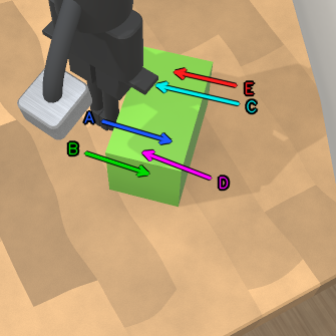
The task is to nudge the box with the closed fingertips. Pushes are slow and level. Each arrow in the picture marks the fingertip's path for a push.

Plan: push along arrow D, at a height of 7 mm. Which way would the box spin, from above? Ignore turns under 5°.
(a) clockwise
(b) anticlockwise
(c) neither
a
